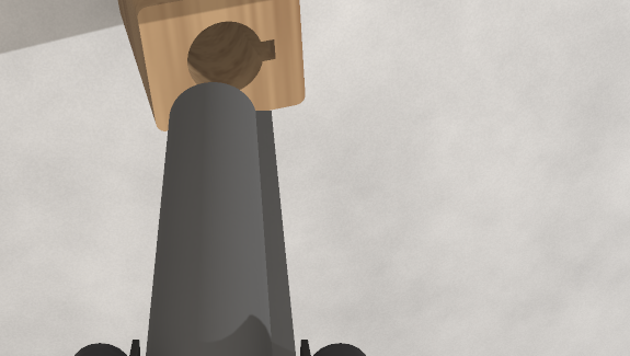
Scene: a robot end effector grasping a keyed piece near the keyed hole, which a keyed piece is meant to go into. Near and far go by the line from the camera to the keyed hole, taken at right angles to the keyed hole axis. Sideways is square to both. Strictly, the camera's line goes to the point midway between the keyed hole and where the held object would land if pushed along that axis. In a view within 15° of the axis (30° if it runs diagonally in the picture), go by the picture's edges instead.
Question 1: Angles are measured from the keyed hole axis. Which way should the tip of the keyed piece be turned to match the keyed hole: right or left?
Left
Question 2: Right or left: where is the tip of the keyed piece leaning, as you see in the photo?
right
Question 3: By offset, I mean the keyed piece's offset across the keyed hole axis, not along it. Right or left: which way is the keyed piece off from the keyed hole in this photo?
It's off to the left.
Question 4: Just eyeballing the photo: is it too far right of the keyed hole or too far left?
It's too far left.
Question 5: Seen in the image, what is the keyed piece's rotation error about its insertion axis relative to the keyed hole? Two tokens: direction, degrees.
clockwise 6
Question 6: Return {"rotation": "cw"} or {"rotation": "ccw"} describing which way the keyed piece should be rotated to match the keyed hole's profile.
{"rotation": "ccw"}
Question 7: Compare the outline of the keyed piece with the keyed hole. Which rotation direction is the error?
Clockwise
